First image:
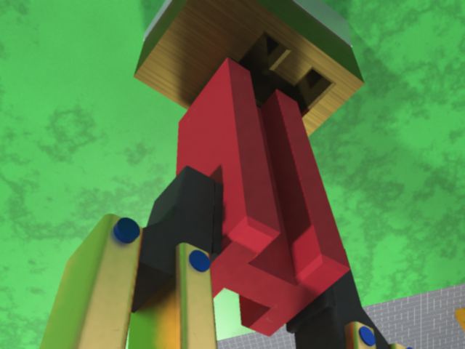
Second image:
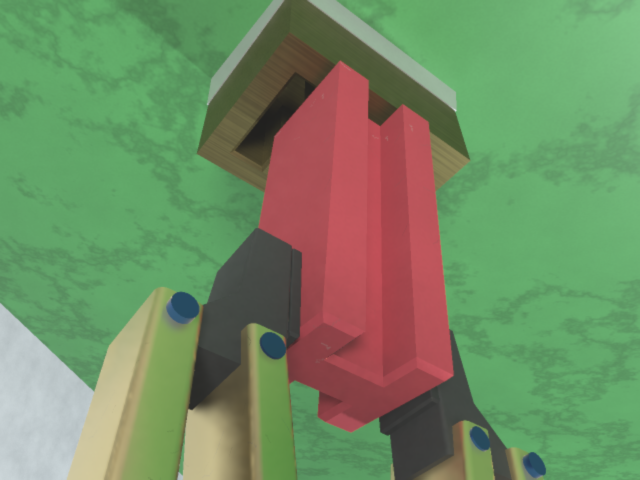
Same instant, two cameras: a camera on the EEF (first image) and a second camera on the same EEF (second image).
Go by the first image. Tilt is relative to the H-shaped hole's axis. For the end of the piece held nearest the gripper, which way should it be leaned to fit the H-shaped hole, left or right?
left
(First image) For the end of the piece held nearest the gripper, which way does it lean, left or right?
right
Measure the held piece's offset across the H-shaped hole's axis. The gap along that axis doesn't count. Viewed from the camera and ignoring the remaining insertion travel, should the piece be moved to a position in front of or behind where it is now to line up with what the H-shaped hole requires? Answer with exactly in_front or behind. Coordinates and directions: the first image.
in_front
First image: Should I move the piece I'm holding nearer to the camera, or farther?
I should move it nearer.
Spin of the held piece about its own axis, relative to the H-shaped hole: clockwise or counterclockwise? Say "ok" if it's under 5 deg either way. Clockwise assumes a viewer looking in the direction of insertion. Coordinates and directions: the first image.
ok
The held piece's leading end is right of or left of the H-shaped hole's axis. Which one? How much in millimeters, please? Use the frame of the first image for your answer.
left, 12.0 mm
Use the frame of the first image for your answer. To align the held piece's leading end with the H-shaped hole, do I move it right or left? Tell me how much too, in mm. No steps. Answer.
right, 12.0 mm
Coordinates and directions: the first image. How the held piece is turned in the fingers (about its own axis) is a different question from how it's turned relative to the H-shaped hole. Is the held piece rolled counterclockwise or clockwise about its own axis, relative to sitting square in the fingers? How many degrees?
0 deg
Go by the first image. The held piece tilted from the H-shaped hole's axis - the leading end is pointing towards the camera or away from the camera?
away
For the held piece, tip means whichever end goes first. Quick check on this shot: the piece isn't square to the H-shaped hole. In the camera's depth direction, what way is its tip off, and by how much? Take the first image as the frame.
Away from the camera, 3°
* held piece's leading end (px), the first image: (237,110)
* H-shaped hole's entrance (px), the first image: (270,91)
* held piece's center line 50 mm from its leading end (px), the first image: (248,202)
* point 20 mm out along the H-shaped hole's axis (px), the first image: (274,125)
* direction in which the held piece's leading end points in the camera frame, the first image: [-0.06, -0.60, 0.80]
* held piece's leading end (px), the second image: (350,126)
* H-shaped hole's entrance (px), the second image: (307,144)
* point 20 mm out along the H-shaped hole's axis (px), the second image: (307,188)
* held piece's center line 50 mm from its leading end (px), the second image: (344,264)
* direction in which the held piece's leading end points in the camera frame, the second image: [0.07, -0.72, 0.69]
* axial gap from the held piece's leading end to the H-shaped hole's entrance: 1.5 mm
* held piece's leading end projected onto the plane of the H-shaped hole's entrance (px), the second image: (349,123)
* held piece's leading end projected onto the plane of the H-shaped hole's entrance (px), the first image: (237,108)
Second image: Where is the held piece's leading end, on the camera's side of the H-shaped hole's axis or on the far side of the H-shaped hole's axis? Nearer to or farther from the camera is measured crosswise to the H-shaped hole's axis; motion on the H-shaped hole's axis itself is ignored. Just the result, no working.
camera's side
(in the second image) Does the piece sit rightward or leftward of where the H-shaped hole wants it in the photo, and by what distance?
Rightward, 11.9 mm
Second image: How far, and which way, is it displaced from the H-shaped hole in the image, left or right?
11.9 mm right
